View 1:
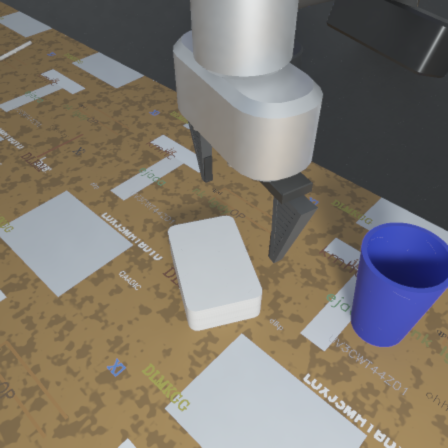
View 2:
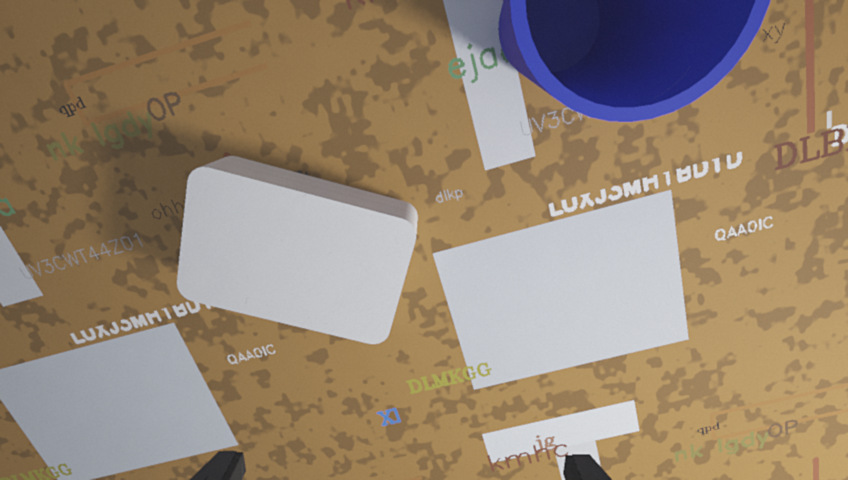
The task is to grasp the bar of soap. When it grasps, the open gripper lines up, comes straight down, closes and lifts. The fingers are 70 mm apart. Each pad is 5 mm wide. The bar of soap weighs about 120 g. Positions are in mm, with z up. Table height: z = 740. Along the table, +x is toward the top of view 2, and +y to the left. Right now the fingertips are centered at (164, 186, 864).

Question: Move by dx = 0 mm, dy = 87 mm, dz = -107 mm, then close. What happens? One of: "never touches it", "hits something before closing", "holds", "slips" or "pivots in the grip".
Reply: hits something before closing

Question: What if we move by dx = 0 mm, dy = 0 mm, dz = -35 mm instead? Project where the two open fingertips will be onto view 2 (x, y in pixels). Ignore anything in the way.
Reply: (289, 367) and (530, 369)
